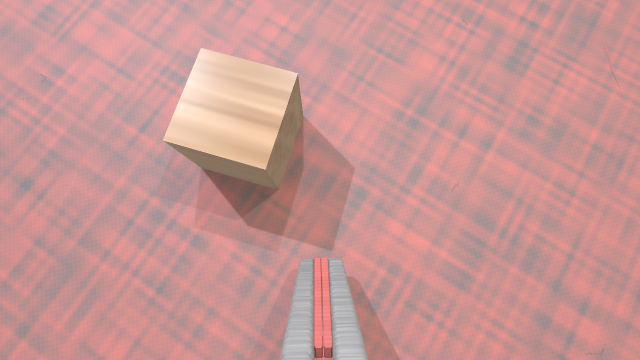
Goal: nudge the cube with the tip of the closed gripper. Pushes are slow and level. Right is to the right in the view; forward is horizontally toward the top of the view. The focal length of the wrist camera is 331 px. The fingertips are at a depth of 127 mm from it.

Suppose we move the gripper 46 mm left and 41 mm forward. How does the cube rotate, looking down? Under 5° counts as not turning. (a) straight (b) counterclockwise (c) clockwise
c

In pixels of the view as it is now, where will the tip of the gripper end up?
[208, 158]

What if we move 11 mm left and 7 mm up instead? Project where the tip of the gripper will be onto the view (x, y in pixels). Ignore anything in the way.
[292, 264]
